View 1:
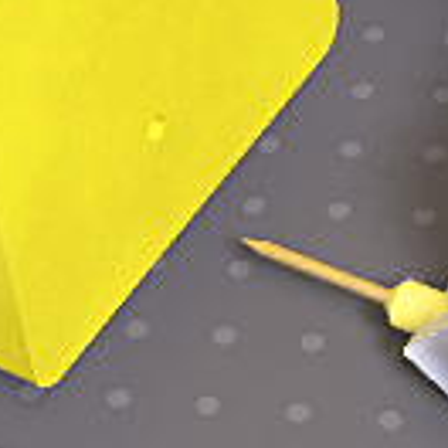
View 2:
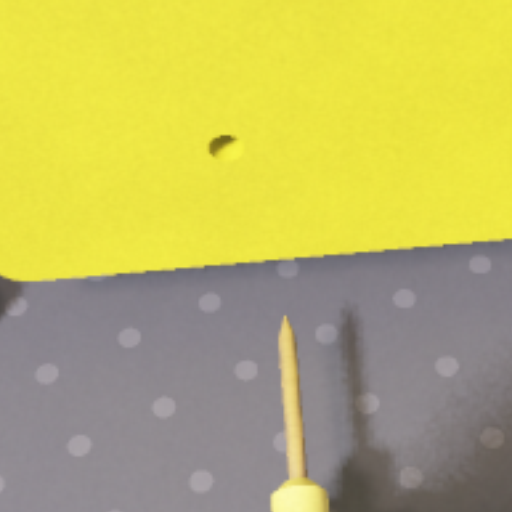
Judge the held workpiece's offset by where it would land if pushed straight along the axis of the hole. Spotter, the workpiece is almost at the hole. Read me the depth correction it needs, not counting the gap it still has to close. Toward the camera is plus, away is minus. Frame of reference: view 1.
+23.9 mm
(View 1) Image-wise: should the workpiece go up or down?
Up
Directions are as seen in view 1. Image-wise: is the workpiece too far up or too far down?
Too far down
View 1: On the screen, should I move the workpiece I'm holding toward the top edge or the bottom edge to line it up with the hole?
top
